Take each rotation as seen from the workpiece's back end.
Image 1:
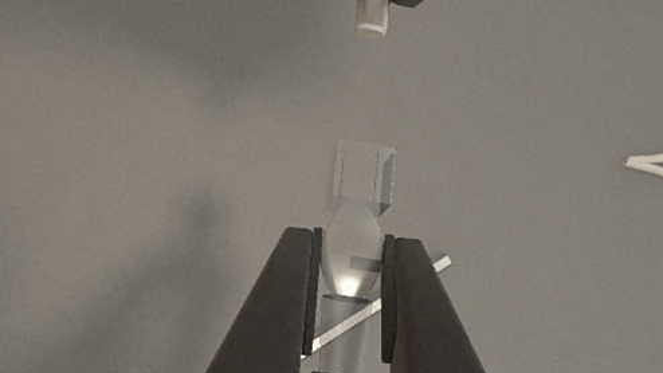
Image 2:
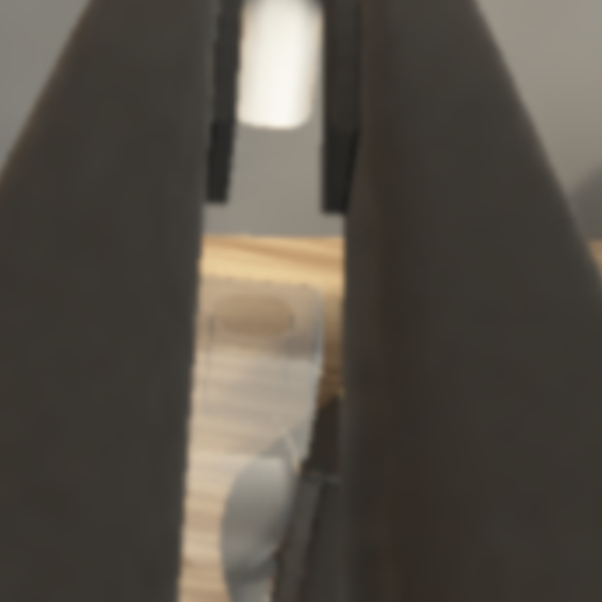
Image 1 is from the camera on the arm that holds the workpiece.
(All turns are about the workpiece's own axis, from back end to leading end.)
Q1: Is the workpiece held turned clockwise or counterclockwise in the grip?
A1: Clockwise
